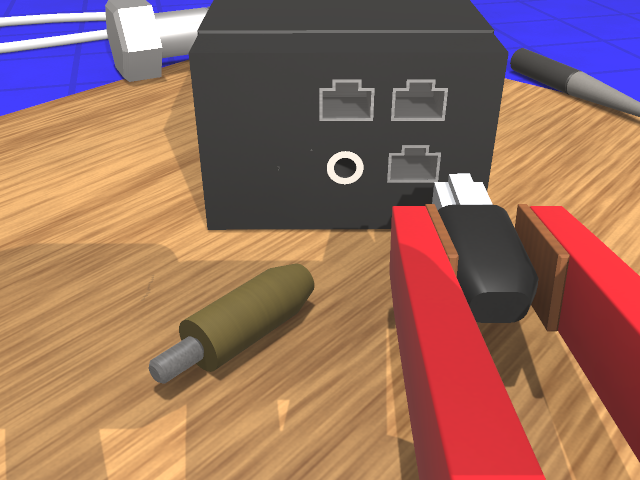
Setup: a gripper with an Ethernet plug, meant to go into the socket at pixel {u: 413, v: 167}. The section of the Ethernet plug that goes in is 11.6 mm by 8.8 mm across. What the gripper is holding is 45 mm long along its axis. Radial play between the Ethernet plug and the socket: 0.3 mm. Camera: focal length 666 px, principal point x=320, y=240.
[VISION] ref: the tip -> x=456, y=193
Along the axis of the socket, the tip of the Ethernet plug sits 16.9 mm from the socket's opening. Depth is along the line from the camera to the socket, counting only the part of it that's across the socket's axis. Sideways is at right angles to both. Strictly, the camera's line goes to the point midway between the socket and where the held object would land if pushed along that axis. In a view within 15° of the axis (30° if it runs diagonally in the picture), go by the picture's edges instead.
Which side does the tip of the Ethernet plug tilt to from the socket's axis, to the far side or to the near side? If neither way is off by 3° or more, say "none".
none

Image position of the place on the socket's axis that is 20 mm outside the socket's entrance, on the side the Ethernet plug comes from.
x=424, y=205

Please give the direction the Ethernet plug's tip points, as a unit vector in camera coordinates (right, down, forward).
[-0.01, -0.54, 0.84]

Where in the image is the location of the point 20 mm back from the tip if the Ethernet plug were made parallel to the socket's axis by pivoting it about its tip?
x=473, y=237

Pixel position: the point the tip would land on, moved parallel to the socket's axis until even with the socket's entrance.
x=445, y=162
